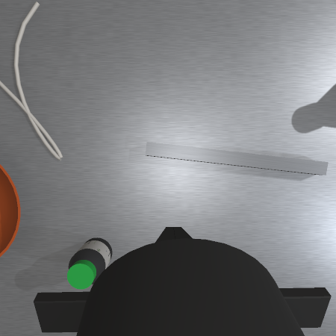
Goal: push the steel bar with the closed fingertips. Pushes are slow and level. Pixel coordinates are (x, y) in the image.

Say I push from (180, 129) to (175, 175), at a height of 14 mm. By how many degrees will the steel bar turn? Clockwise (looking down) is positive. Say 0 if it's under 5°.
-19
